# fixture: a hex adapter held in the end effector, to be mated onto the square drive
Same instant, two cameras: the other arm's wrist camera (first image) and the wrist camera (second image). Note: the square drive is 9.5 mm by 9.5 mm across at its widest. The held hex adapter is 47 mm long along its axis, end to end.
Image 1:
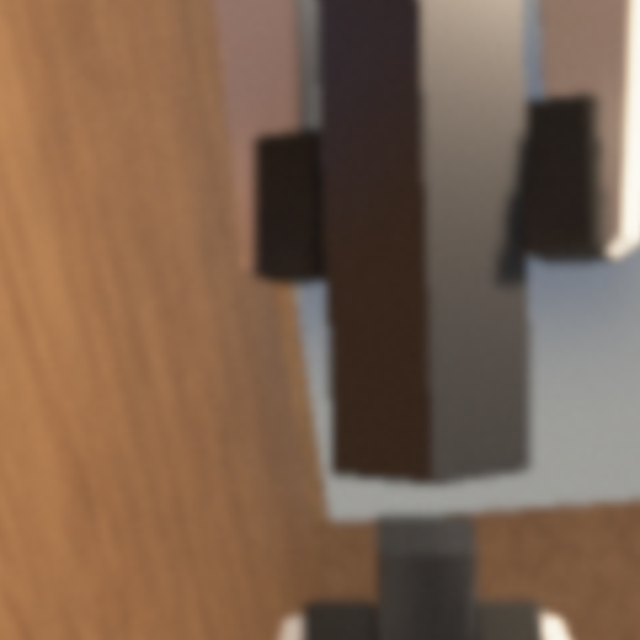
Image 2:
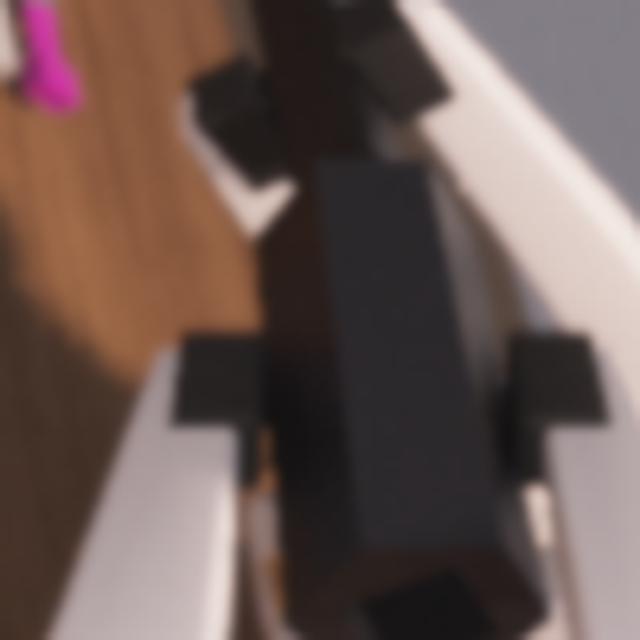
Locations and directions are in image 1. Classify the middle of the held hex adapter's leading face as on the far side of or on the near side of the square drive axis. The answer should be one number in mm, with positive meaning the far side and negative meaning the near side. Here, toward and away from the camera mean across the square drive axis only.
1.3
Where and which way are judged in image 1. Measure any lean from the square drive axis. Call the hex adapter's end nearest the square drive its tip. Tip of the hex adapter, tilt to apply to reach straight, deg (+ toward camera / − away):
-9°
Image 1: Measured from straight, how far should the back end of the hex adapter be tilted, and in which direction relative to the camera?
9°, toward the camera
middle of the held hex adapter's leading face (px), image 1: [430, 462]
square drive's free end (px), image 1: [425, 533]
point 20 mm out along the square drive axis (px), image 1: [428, 333]
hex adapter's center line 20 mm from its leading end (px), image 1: [425, 253]
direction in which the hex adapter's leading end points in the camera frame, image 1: [0.03, 0.98, 0.21]
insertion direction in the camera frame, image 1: [0.00, 0.93, 0.36]
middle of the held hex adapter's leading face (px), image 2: [363, 235]
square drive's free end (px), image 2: [351, 194]
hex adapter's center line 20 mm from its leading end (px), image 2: [384, 382]
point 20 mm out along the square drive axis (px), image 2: [392, 349]
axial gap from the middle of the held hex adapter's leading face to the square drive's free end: 6.8 mm
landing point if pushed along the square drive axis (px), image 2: [349, 185]
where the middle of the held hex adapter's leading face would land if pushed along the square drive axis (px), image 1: [429, 528]
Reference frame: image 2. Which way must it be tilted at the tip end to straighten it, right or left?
left
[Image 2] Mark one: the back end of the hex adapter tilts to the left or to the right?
left
